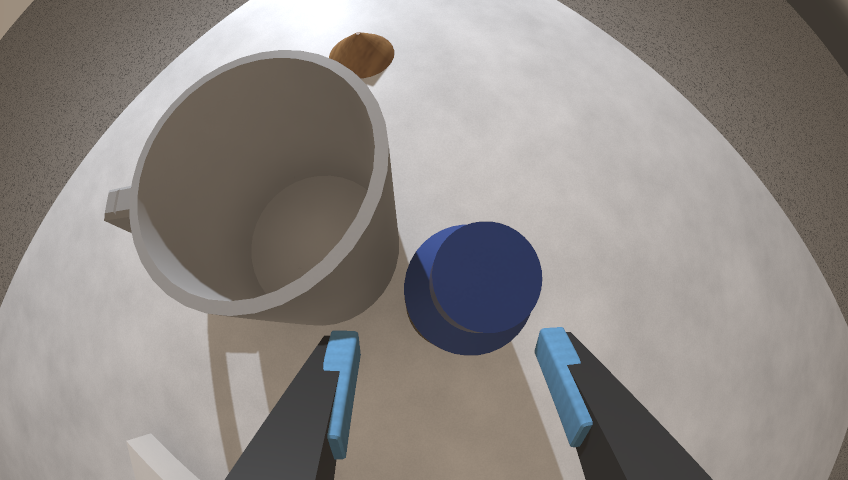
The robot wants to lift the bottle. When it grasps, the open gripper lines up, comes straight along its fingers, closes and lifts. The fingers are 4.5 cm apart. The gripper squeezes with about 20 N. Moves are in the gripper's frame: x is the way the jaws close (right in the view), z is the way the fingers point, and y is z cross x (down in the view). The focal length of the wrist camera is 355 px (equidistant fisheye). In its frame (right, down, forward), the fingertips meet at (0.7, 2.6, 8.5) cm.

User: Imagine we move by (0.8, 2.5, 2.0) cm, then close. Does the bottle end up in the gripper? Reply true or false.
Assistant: false

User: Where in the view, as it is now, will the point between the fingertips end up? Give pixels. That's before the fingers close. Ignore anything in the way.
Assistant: (465, 359)

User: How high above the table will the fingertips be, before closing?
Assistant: 5.0 cm
